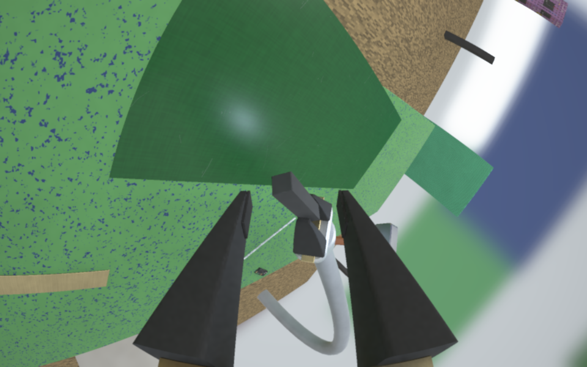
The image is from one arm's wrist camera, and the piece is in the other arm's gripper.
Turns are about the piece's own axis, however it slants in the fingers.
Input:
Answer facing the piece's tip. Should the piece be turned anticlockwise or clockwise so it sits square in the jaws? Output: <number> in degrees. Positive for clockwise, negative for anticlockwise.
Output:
+16
